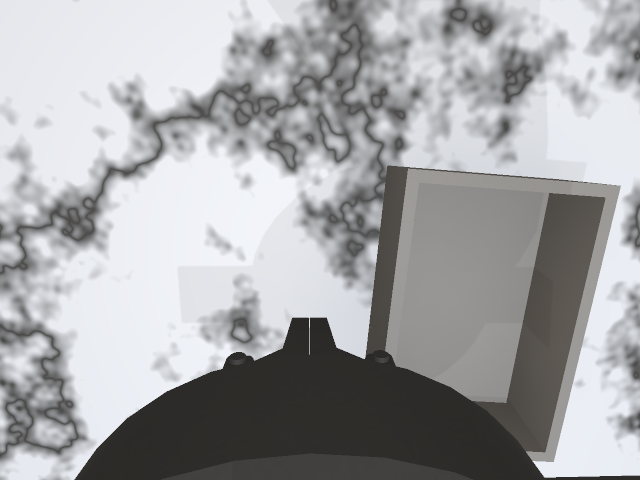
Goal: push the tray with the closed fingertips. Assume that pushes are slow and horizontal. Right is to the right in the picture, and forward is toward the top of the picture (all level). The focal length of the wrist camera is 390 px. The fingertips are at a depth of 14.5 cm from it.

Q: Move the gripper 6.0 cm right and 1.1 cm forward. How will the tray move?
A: It slides along with almost no turn.

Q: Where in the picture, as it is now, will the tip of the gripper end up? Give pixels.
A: [472, 313]

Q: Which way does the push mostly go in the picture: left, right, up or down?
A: right

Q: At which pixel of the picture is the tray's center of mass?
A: [464, 306]
